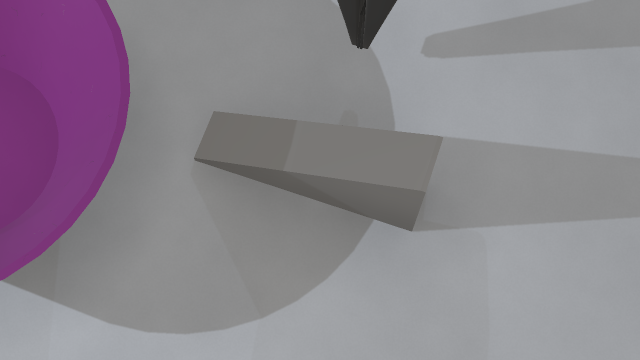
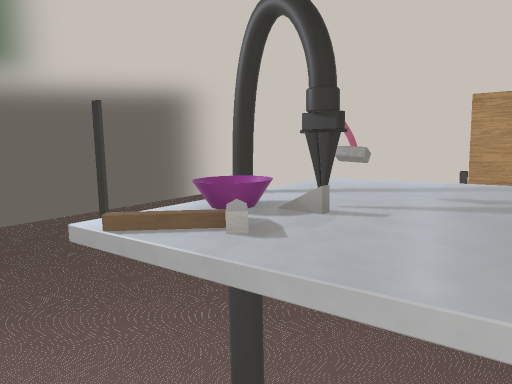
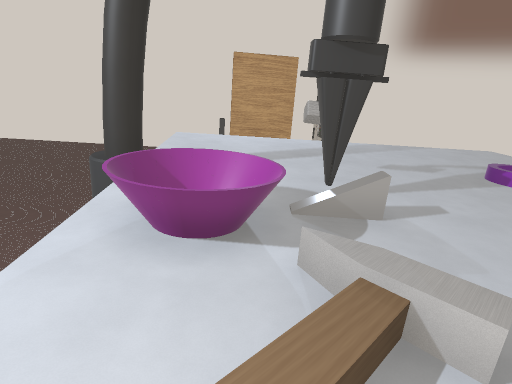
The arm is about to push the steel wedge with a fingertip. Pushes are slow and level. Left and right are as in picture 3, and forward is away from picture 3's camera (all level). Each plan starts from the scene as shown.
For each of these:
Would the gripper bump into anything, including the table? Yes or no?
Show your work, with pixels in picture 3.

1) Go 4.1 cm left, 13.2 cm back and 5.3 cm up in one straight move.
Path of the gripper's tip: (328, 184) to (322, 163)
Height above the table: 1.6 cm to 6.9 cm
Nothing is in the way.
Answer: No

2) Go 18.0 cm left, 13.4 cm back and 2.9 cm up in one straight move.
Path of the gripper's tip: (328, 184) to (147, 181)
Height above the table: 1.6 cm to 4.4 cm
After 8.7 cm, a finger hits the bowl at (271, 160).
Answer: Yes

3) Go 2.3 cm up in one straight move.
Path of the gripper's tip: (328, 184) to (330, 166)
Height above the table: 1.6 cm to 3.9 cm
Nothing is in the way.
Answer: No
